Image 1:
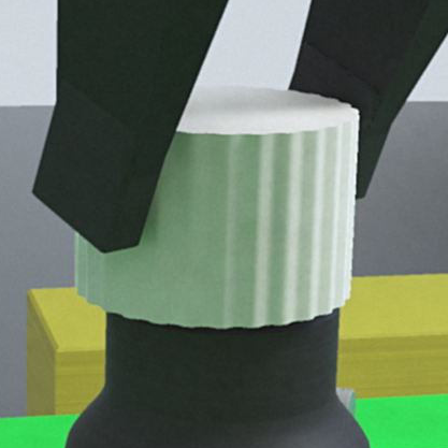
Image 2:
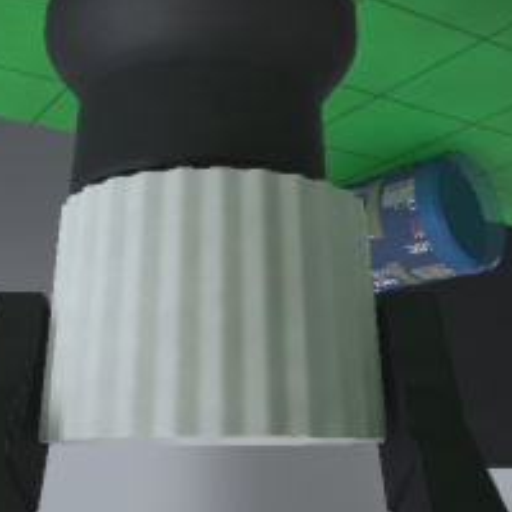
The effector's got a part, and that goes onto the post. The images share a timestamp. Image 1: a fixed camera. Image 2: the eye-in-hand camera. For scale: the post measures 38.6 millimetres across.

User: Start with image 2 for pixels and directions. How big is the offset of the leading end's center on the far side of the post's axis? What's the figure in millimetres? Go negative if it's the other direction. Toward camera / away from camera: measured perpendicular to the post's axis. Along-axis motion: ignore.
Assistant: 0
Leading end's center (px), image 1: x=212, y=287
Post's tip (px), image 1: x=223, y=295
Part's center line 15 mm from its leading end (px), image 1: x=215, y=198
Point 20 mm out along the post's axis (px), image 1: x=227, y=176
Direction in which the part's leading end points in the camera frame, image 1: [-0.03, 0.97, 0.24]
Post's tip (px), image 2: x=199, y=206
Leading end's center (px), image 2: x=214, y=218
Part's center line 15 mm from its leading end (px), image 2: x=213, y=323
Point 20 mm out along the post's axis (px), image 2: x=196, y=347
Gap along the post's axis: 2 mm
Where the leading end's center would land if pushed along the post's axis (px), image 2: x=214, y=207
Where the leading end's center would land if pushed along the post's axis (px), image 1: x=212, y=297
